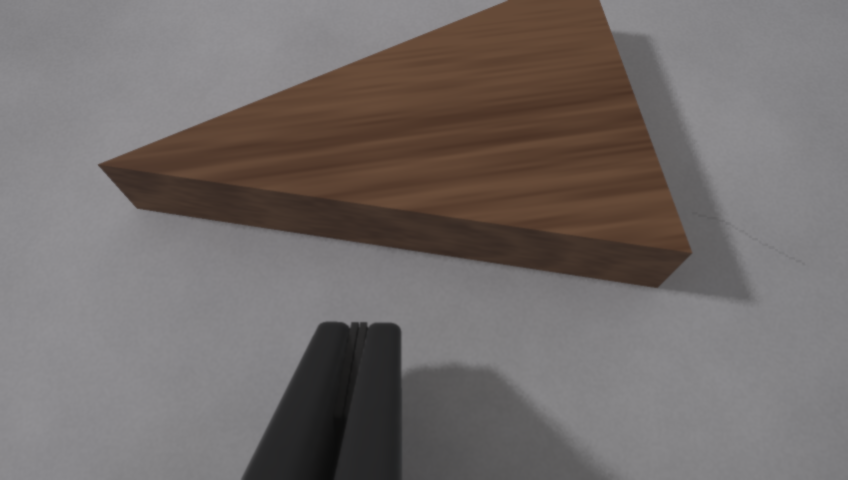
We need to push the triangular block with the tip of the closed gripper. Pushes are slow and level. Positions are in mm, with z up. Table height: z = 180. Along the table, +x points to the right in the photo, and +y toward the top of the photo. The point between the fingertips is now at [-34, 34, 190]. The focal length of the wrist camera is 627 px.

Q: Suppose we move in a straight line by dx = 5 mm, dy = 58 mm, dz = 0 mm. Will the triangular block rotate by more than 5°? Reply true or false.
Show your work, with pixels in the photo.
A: The push goes from [361, 360] to [394, 99].
In the photo, it goes mostly up.
The center of mass is at [459, 142].
The push's line passes left of the center of mass.
Pushing up, left of the center of mass, turns it clockwise.
Answer: true
